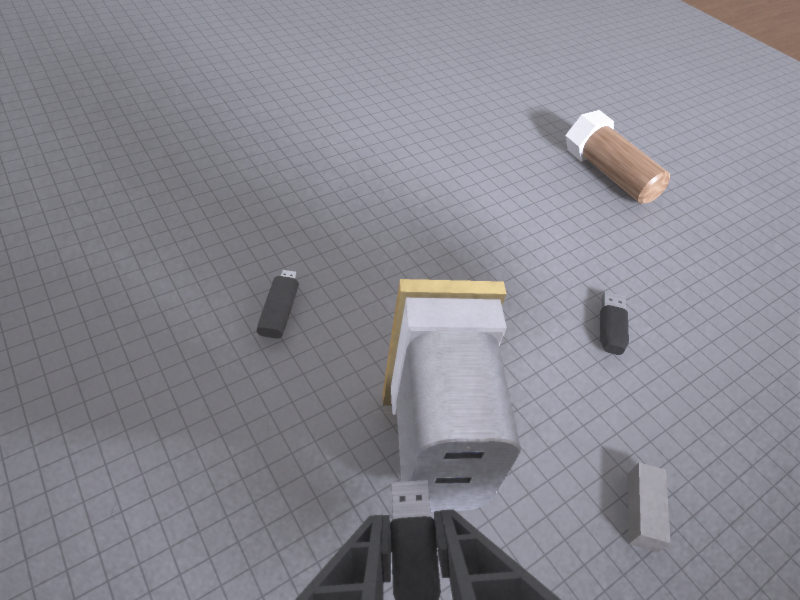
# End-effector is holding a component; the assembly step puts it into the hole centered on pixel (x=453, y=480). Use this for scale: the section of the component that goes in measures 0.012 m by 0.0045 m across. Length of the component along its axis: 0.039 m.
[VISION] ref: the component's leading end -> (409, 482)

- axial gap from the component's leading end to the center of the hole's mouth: 2.0 mm
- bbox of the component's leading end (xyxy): [391, 479, 427, 485]
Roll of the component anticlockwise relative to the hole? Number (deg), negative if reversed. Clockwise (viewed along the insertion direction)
8
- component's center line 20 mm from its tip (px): (413, 547)
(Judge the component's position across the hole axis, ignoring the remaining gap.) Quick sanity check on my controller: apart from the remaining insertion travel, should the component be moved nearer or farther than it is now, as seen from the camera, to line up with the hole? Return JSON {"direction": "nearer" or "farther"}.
{"direction": "farther"}
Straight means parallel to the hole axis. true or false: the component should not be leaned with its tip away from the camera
false
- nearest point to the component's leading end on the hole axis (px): (453, 486)
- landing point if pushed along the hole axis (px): (409, 476)
